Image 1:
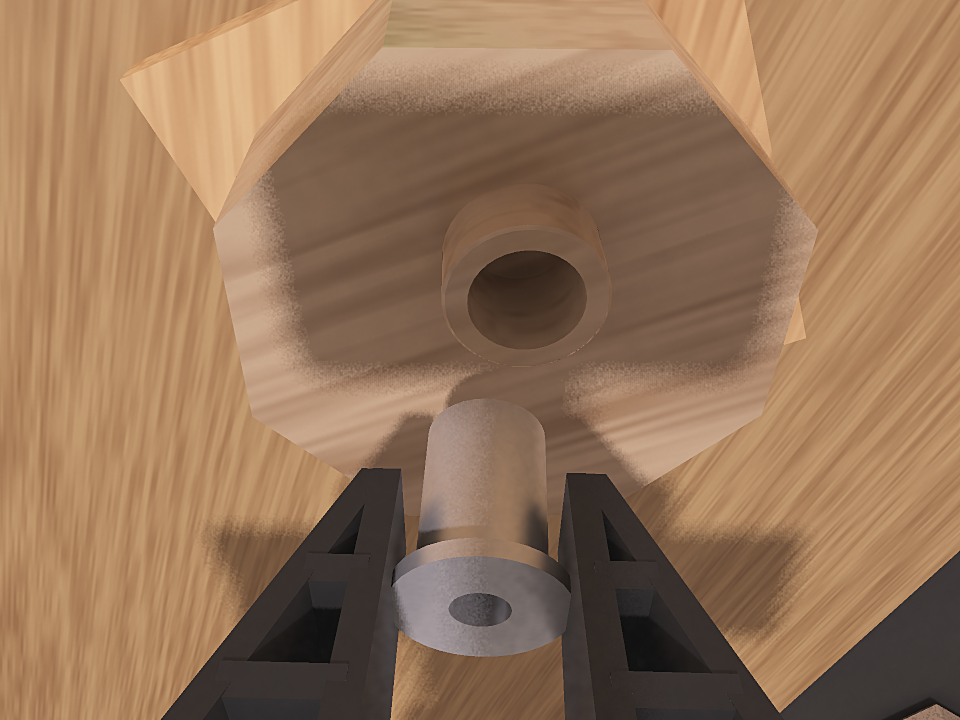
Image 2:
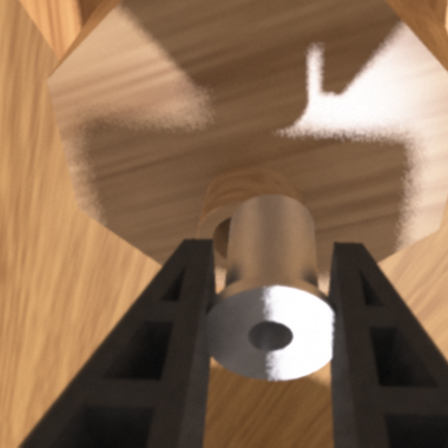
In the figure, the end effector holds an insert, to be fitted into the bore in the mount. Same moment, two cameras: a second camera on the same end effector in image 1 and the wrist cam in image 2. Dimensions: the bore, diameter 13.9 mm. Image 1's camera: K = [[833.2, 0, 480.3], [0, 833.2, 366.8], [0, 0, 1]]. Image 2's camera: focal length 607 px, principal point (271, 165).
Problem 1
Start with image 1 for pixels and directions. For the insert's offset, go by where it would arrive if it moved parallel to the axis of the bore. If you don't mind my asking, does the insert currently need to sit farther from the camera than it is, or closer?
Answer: closer
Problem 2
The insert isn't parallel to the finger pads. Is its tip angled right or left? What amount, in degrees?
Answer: 1° right
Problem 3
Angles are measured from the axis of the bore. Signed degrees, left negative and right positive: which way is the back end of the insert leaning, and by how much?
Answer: -4°
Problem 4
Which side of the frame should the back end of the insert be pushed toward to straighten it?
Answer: Right
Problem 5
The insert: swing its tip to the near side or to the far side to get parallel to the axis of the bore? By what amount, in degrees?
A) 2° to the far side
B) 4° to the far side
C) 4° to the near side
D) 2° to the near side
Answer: B
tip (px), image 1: (486, 439)
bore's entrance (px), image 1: (527, 302)
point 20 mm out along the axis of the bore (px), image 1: (540, 418)
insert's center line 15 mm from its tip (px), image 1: (482, 547)
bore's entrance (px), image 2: (249, 241)
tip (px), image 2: (272, 227)
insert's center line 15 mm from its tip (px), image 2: (271, 295)
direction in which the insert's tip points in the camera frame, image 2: [0.01, -0.56, 0.83]
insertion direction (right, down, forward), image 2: [0.06, -0.62, 0.78]
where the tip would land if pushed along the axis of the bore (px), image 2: (275, 190)
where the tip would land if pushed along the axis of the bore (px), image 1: (484, 388)
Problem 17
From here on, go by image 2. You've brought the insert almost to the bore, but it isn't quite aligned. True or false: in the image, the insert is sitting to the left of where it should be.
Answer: False
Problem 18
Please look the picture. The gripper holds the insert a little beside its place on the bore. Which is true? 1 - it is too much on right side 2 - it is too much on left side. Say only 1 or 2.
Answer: 1
